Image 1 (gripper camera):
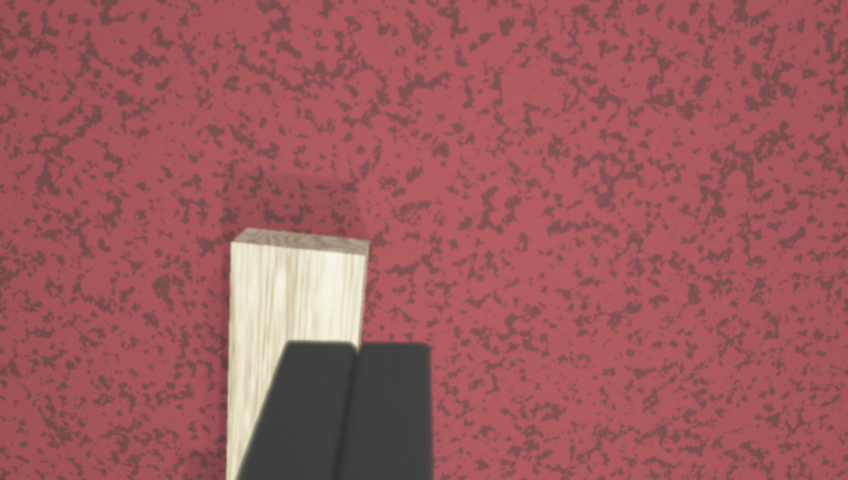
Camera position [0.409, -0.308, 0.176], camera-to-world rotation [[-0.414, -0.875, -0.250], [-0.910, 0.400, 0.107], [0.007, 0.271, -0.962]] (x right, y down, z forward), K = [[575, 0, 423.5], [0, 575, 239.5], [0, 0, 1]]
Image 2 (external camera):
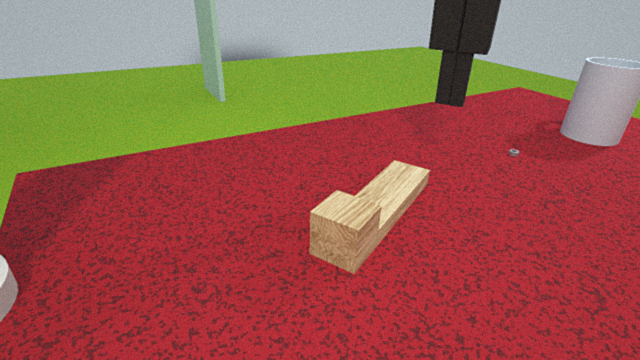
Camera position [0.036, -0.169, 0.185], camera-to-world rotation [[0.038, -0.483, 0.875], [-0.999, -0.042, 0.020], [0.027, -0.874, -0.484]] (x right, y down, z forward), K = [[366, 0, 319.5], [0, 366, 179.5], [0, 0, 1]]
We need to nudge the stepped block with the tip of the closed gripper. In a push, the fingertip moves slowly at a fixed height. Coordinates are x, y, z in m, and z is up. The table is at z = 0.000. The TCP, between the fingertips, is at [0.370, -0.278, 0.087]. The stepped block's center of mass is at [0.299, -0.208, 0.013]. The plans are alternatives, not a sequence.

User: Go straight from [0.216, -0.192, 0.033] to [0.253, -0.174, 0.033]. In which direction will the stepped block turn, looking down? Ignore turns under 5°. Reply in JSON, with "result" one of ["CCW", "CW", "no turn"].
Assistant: {"result": "CW"}

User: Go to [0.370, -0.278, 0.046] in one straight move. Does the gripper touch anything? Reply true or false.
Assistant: false

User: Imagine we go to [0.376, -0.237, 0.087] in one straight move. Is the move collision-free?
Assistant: Yes.

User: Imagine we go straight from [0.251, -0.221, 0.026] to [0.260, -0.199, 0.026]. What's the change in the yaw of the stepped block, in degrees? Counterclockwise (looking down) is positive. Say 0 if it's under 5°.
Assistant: -13

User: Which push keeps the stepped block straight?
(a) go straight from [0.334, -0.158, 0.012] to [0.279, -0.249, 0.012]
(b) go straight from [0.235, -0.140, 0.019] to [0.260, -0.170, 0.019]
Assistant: (b)

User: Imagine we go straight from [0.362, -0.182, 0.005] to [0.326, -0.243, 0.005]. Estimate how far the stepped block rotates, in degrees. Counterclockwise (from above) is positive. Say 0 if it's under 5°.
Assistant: -33

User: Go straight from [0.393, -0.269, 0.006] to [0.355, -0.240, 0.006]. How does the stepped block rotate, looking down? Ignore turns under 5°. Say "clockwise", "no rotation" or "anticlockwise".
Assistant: no rotation

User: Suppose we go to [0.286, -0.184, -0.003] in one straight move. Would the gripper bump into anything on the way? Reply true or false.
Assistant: true

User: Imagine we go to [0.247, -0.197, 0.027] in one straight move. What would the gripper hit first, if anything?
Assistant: The stepped block

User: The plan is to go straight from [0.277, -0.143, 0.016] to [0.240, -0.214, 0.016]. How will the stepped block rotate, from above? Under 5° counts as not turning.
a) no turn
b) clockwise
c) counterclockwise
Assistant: c

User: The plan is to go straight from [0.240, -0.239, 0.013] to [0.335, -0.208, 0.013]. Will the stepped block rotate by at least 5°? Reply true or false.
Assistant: true

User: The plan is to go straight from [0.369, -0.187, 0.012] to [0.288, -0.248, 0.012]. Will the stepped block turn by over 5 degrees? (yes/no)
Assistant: yes

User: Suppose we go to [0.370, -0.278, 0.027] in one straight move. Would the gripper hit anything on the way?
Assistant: No.
